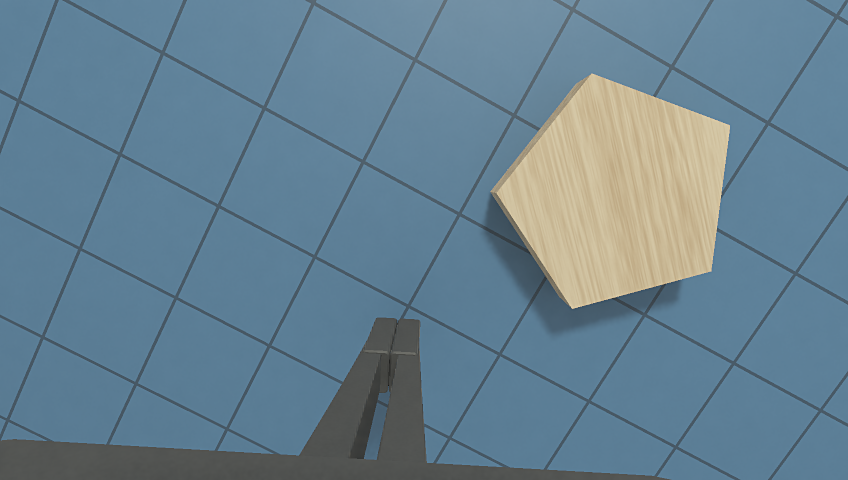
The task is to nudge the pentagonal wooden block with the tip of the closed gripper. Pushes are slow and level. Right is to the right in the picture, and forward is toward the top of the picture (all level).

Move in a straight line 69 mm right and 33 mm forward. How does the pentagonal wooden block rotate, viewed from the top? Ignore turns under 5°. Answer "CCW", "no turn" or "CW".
CCW
